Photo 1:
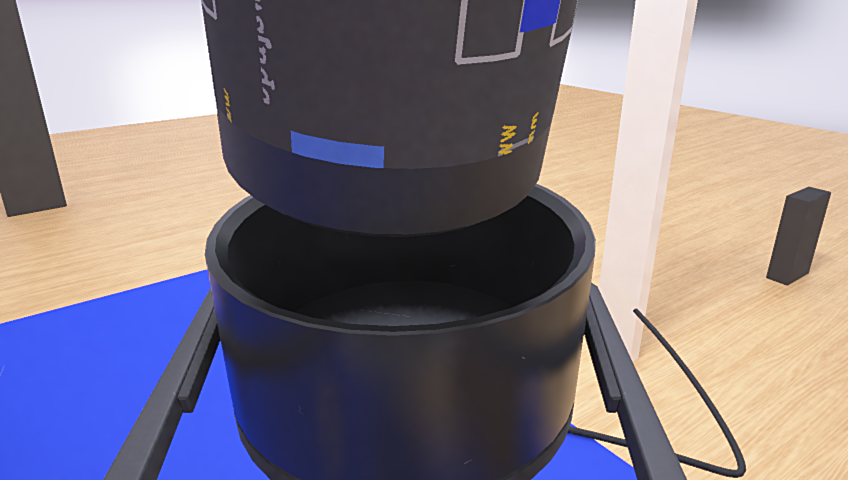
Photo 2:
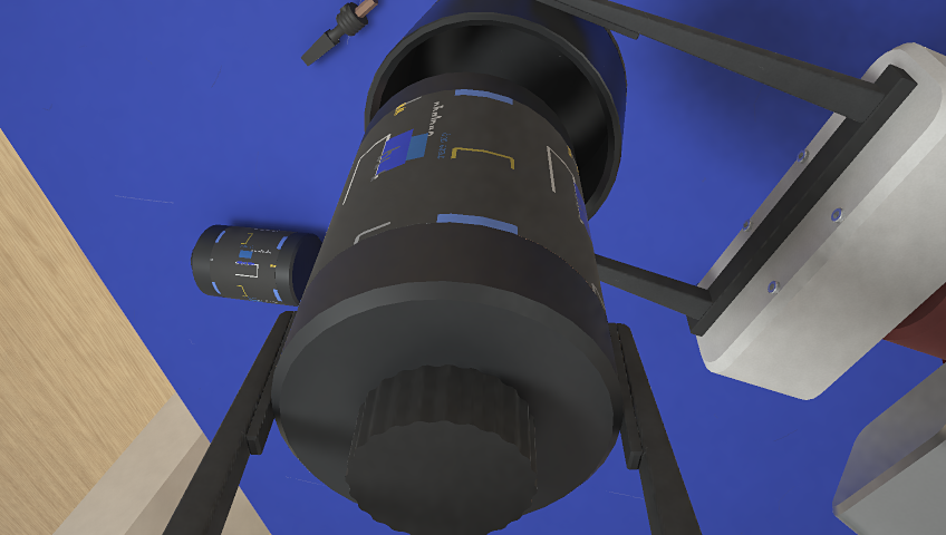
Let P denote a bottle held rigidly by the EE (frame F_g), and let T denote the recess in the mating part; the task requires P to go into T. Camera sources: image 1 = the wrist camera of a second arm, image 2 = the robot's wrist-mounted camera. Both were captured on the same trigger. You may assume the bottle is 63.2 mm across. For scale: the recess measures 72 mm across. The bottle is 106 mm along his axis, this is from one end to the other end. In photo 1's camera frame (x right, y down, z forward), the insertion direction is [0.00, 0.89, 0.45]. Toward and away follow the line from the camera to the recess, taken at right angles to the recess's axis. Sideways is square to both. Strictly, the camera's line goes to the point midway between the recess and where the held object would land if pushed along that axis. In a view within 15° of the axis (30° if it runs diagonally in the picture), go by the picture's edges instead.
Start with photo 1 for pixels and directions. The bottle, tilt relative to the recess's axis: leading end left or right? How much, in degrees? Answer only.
left, 4°
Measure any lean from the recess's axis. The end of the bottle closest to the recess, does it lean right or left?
It leans left.
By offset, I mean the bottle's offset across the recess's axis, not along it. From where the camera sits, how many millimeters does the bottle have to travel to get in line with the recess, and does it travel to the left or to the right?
3.1 mm, to the right
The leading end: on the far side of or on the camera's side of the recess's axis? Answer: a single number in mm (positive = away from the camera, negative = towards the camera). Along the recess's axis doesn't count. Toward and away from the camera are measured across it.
2.4
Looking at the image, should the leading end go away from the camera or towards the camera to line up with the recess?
towards
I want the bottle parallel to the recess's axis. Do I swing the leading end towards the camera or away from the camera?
towards
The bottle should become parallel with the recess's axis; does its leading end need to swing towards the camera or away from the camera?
towards
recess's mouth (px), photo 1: (402, 222)
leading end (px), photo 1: (385, 151)
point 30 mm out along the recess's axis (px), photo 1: (399, 79)
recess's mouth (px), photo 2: (488, 146)
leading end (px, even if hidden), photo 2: (467, 175)
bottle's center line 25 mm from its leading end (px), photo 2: (463, 221)
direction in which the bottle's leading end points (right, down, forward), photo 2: [0.03, -0.59, 0.81]
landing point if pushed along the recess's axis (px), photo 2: (477, 151)
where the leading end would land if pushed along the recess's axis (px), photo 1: (387, 218)
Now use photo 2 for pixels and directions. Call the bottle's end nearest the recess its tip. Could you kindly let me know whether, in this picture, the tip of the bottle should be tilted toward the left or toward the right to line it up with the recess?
The tip should be tilted toward the right.
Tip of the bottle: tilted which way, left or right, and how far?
10° to the left
